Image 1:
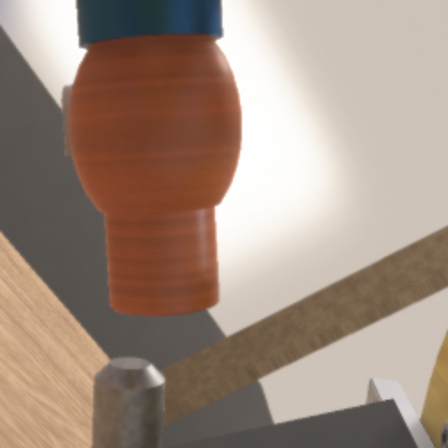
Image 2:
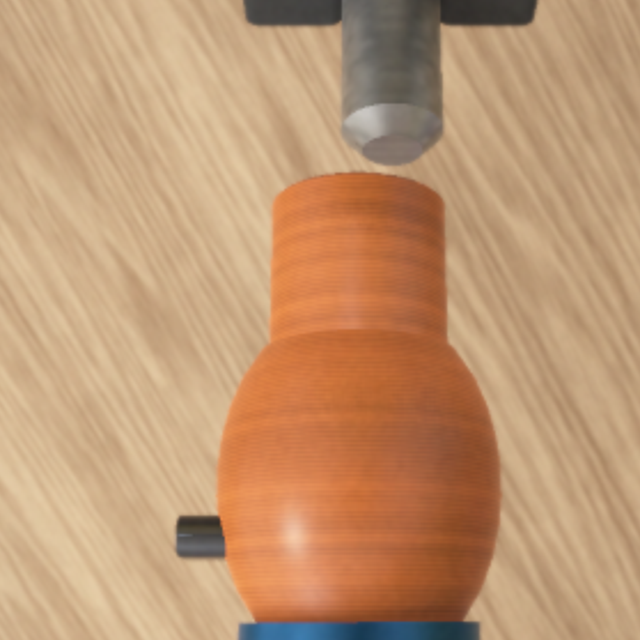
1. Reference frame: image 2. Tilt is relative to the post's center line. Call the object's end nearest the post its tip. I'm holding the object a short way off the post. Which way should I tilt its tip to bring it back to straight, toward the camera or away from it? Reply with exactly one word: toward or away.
away
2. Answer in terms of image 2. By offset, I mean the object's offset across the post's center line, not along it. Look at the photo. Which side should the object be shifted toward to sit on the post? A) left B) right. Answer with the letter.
B
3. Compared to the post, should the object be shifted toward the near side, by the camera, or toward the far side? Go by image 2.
Toward the far side, 4.1 mm.
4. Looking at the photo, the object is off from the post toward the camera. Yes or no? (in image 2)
Yes
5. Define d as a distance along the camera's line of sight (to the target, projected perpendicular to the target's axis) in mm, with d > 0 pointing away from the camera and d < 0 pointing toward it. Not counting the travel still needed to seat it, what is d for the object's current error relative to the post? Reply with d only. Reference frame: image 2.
-4.1
